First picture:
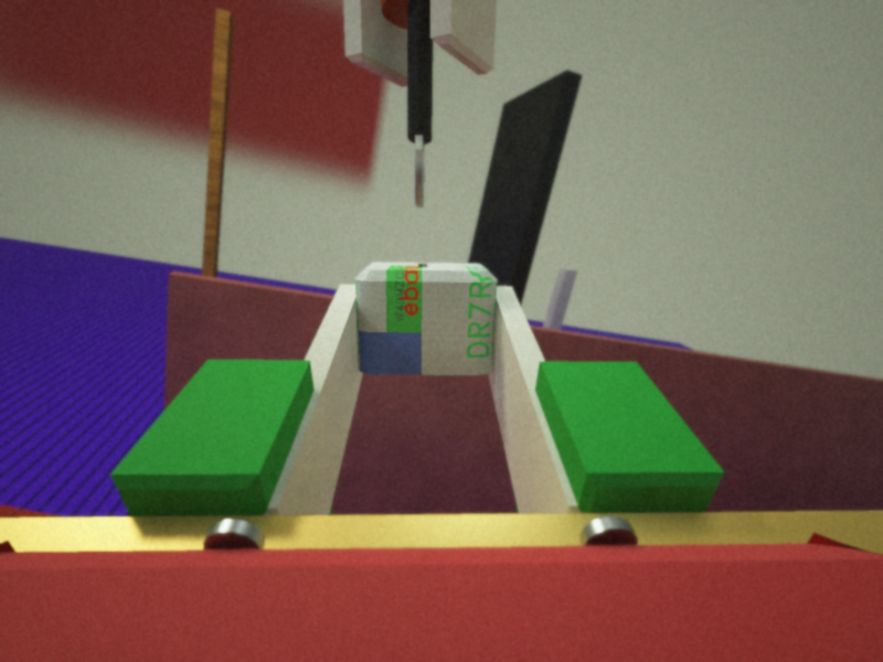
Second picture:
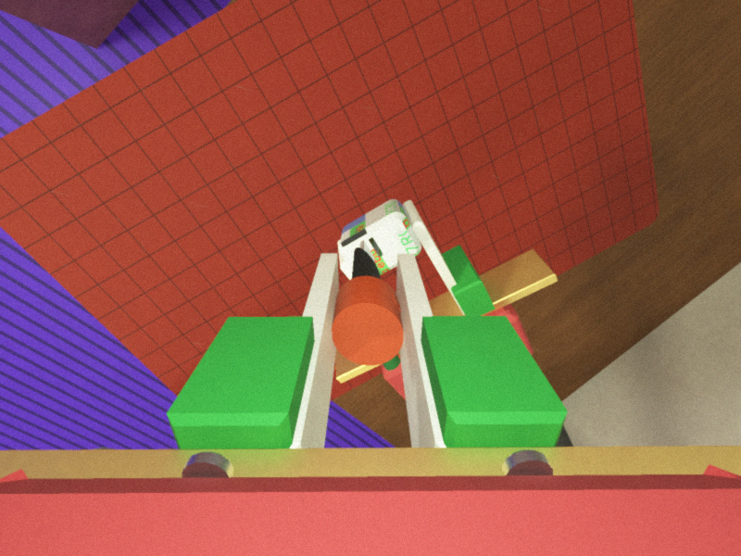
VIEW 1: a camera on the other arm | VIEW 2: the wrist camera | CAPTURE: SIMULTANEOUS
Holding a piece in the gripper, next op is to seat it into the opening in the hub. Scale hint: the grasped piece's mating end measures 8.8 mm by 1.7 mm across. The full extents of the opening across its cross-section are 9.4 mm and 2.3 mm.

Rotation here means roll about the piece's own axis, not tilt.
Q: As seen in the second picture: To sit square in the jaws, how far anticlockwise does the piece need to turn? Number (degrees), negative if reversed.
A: -28
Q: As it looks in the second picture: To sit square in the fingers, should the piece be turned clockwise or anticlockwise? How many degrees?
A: 28° clockwise
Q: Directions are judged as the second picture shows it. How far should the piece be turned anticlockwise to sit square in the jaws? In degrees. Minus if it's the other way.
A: -28
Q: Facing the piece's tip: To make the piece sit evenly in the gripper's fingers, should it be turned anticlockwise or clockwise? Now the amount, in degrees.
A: 28° anticlockwise
